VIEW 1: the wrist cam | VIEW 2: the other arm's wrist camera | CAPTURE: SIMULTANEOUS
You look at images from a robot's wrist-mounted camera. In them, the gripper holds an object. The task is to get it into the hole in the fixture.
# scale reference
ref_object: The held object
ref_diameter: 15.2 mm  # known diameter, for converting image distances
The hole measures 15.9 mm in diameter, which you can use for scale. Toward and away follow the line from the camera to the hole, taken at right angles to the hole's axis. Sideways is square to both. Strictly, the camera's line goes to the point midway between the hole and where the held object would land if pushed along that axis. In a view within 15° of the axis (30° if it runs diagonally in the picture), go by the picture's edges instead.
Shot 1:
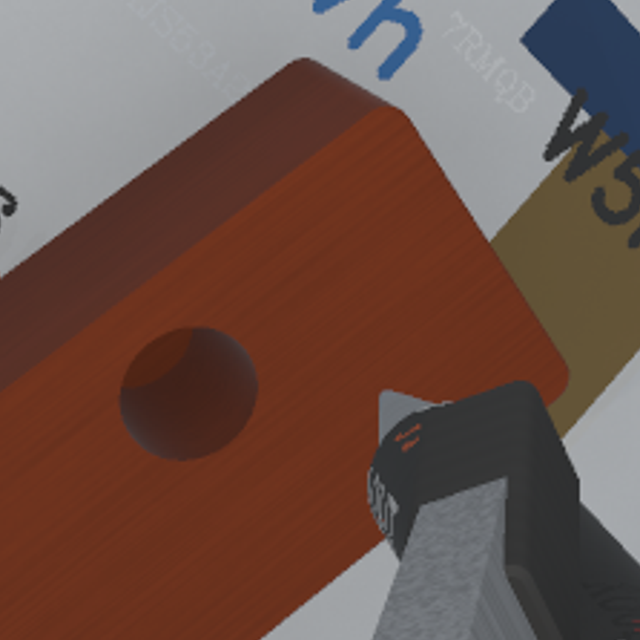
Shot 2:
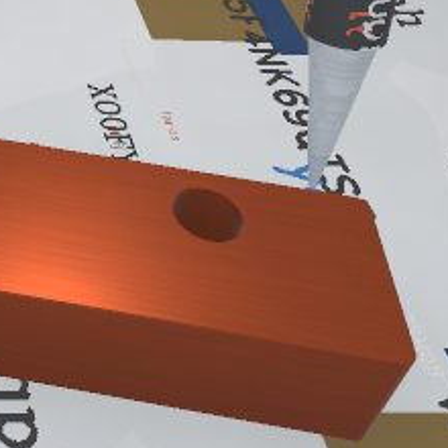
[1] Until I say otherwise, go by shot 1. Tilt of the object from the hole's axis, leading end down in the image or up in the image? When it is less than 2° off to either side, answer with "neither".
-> Down
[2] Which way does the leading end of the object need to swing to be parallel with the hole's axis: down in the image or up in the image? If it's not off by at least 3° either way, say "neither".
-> Up
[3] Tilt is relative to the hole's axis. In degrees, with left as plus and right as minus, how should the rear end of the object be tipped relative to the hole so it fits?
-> -12°
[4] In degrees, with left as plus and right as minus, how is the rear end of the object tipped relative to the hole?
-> +12°
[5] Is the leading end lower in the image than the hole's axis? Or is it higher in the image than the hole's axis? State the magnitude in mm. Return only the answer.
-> Higher, 3 mm
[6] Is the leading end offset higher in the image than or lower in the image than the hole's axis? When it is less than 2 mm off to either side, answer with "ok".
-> Higher
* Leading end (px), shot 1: (386, 396)
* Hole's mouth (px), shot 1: (189, 394)
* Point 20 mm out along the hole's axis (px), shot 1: (245, 457)
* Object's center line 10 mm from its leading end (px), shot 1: (402, 418)
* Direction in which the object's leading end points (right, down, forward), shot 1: [-0.27, -0.21, 0.94]
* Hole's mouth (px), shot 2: (207, 214)
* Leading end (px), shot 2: (312, 186)
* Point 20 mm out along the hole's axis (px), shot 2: (233, 151)
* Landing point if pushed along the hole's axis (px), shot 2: (283, 245)
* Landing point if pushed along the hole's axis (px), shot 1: (326, 343)
